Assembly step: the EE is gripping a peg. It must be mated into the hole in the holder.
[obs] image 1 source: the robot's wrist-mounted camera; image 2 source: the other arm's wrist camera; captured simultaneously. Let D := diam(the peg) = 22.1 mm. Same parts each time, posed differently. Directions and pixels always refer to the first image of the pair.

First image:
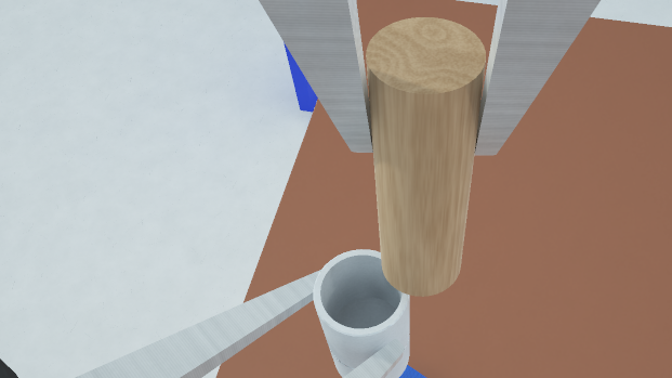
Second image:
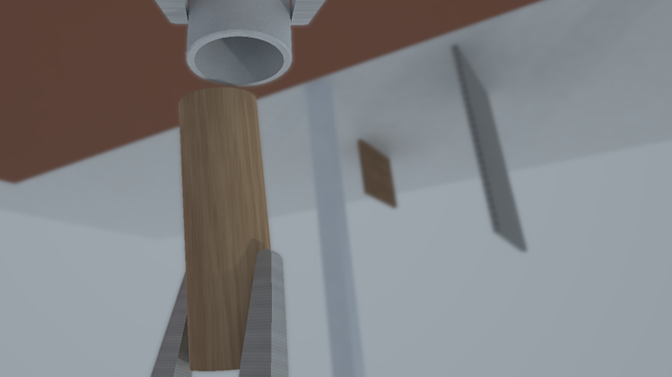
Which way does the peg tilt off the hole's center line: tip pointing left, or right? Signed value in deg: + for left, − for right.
0

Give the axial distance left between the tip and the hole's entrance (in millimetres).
3.2 mm

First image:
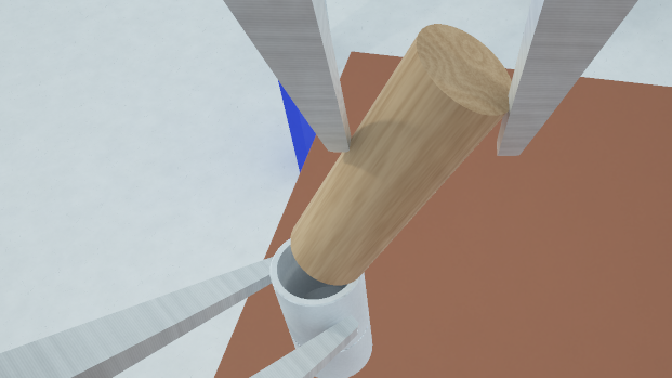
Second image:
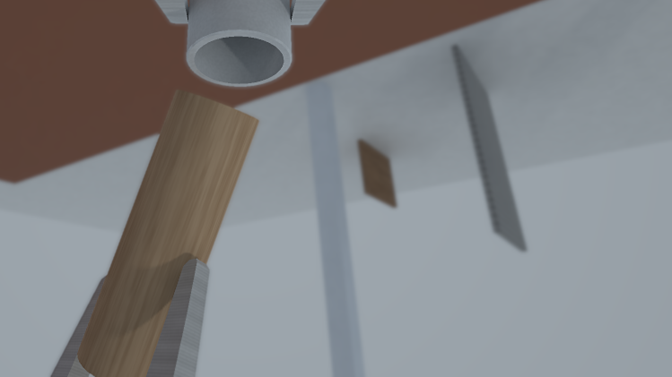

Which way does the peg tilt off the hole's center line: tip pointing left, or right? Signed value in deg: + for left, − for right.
28

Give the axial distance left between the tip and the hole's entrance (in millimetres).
11.2 mm

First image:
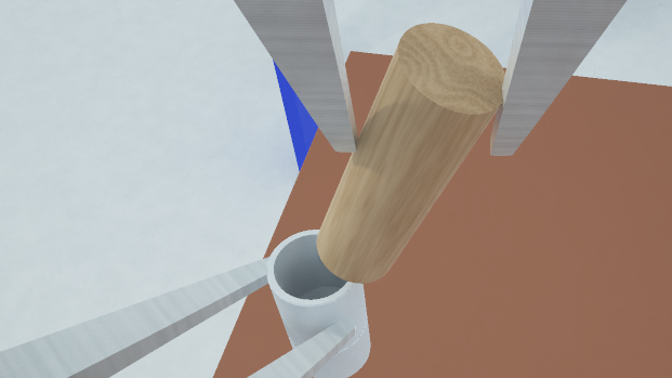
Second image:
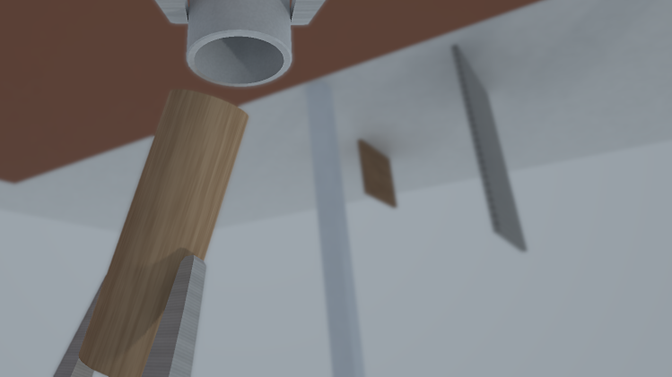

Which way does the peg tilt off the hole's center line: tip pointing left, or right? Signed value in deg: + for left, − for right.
19

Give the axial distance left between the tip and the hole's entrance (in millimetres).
7.3 mm

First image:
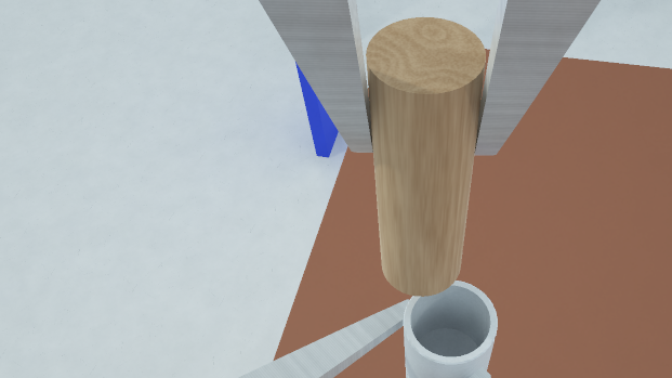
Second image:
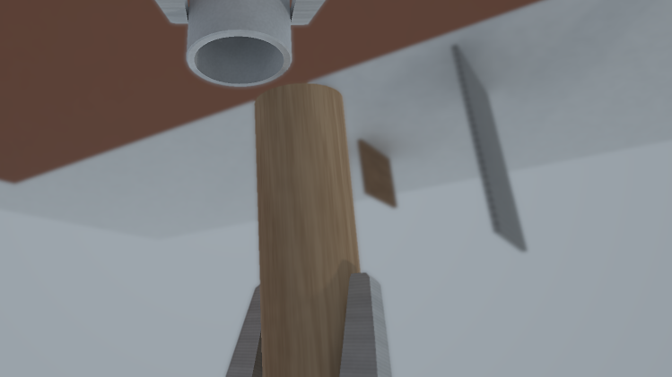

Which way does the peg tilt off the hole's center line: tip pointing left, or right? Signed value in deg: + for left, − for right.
0

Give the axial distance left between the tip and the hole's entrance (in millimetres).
10.3 mm

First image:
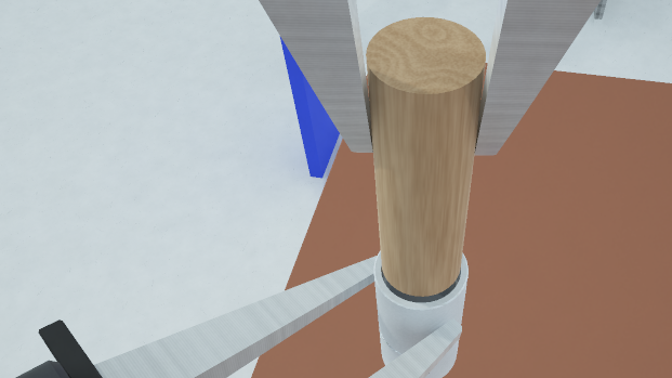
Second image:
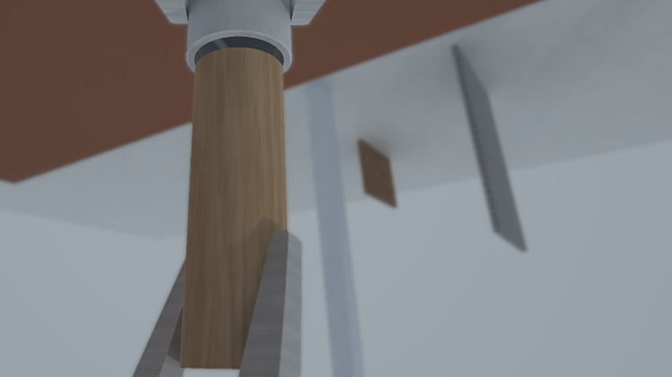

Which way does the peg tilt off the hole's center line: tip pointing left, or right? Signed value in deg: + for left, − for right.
0

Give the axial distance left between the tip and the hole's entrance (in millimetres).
2.8 mm

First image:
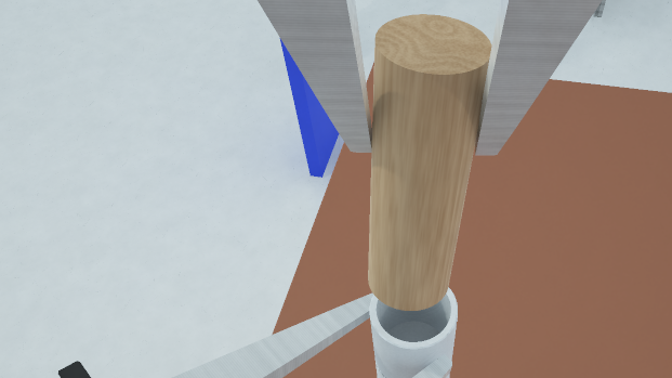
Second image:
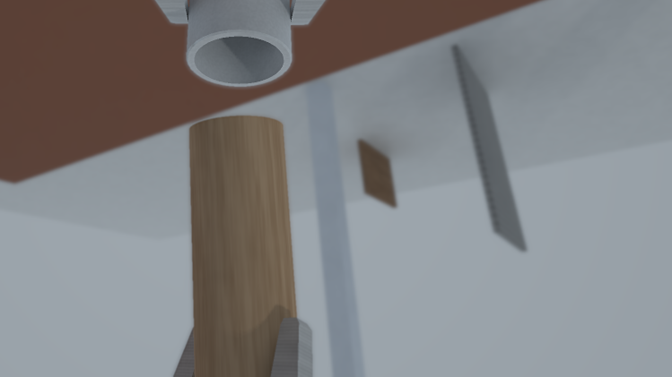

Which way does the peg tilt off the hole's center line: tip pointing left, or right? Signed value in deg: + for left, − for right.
4

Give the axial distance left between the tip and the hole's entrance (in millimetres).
19.7 mm
